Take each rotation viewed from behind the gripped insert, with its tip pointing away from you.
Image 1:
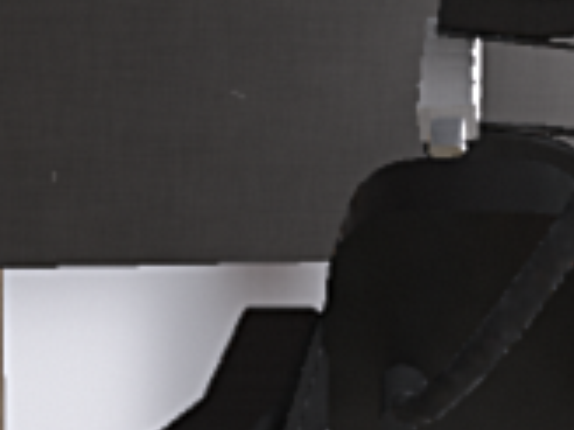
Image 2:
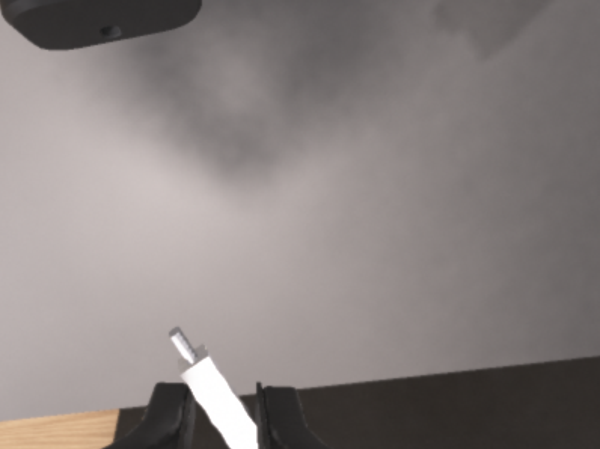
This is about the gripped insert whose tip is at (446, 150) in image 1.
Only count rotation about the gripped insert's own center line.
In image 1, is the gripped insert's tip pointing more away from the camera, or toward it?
toward
